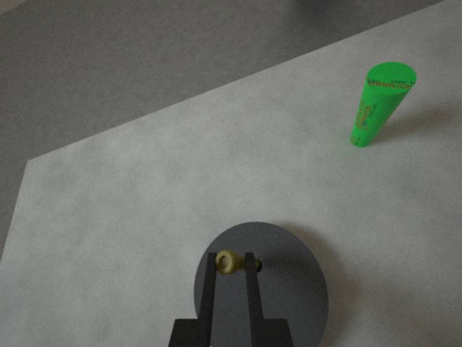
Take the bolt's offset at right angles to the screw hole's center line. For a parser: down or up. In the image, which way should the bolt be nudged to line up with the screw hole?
down
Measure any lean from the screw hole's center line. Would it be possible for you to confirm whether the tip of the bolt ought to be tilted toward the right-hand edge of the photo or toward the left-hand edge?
It ought to be tilted toward the left-hand edge.
